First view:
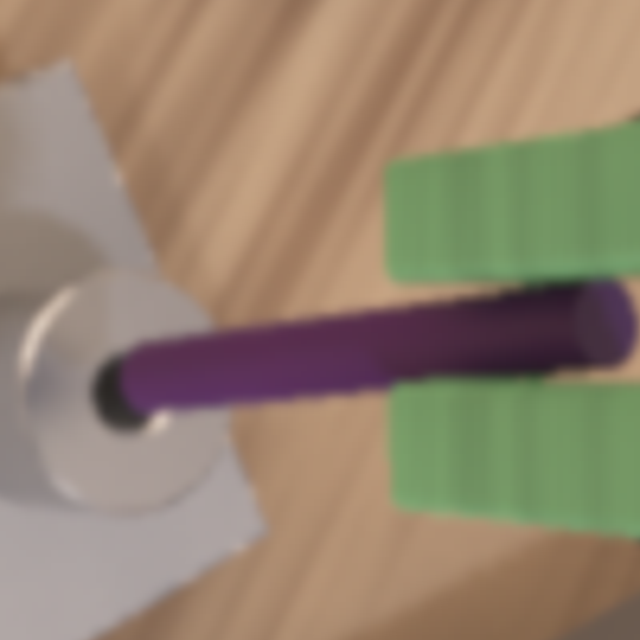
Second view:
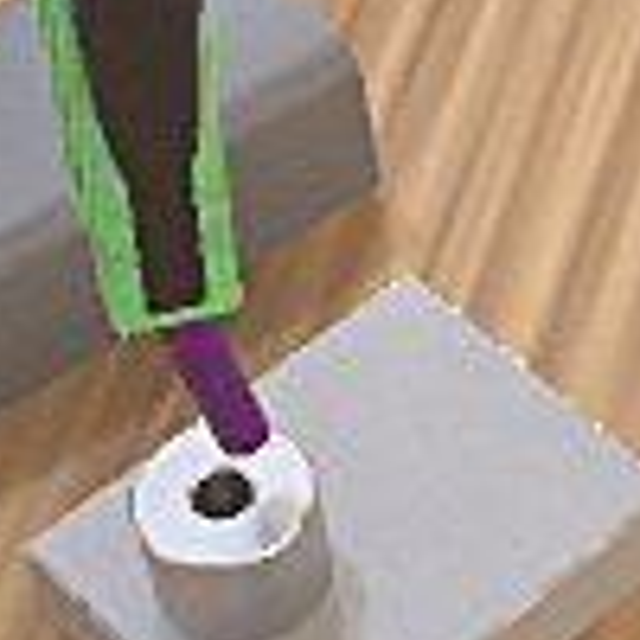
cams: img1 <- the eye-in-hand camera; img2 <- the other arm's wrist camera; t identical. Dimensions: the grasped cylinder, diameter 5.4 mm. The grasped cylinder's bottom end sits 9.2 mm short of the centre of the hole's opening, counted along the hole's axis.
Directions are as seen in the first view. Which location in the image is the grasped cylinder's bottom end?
[151, 377]
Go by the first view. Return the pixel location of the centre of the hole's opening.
[132, 392]
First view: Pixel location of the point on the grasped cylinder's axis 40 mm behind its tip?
[566, 327]
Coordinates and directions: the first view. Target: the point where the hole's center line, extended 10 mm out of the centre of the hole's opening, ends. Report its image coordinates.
[198, 390]
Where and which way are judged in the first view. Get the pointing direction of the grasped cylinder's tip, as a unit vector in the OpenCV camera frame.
[-0.64, 0.11, 0.76]
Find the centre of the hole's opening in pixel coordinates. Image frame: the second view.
[222, 491]
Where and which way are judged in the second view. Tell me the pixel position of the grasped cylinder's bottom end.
[243, 434]
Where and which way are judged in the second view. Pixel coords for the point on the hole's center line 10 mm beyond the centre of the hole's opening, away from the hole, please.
[206, 431]
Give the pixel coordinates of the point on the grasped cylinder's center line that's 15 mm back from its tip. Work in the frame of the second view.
[199, 349]
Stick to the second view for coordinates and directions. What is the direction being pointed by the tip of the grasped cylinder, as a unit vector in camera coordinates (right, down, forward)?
[0.12, 0.56, 0.82]
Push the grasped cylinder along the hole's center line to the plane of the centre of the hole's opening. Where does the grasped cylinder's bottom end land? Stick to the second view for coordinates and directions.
[257, 489]
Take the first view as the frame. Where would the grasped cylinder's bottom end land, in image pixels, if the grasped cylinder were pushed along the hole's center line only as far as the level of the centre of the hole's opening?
[92, 379]
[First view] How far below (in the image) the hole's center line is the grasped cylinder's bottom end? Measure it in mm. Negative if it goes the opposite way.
-1.1
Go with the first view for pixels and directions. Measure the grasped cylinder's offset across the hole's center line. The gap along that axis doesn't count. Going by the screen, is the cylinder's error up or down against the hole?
The error is up on the screen.
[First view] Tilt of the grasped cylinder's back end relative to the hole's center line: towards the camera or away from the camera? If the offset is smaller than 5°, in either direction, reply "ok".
Away
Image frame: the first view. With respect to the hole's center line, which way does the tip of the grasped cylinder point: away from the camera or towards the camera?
Towards
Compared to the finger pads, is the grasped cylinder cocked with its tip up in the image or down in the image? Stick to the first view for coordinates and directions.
Down
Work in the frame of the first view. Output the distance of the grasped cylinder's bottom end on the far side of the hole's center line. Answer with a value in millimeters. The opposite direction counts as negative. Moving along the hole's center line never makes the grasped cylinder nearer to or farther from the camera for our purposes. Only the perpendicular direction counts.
-3.3
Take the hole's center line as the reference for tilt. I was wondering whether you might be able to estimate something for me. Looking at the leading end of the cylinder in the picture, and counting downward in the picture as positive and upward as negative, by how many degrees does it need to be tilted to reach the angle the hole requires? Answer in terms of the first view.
-3°
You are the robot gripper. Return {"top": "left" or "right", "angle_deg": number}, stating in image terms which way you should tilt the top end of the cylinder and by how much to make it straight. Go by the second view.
{"top": "right", "angle_deg": 8}
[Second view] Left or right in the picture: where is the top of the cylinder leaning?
Left
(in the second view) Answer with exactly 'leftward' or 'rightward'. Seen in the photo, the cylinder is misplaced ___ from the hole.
rightward
